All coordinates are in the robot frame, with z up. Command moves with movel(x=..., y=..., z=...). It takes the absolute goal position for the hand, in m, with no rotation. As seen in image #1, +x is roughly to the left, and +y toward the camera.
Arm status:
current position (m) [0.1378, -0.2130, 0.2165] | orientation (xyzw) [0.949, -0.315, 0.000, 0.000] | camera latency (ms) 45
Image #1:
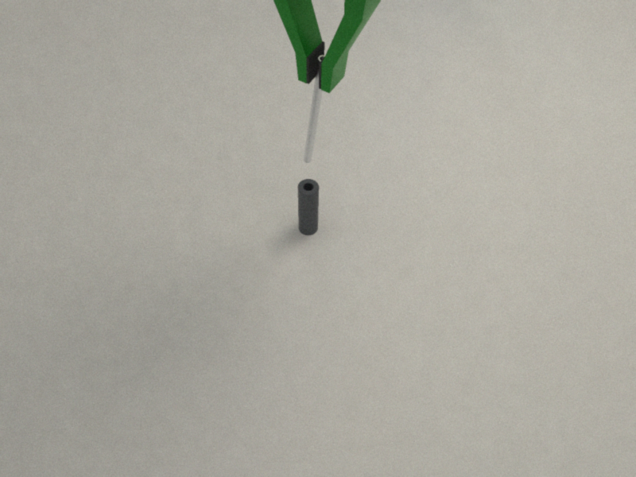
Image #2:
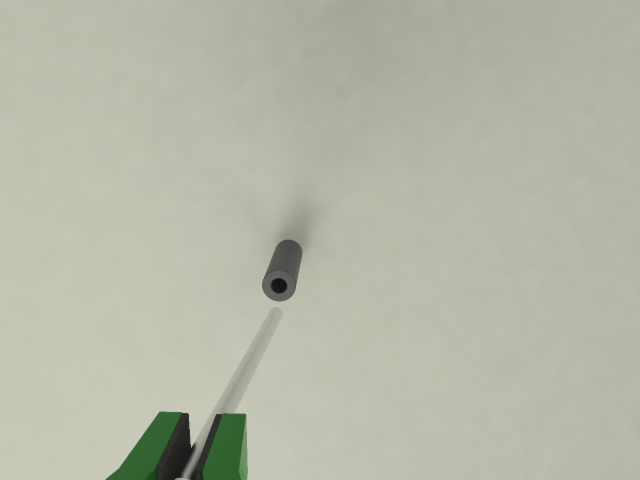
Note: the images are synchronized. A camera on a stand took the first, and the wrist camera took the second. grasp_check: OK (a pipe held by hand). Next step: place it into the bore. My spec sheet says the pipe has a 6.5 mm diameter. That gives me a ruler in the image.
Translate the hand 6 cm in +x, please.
movel(x=0.1978, y=-0.2130, z=0.2165)
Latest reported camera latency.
45 ms
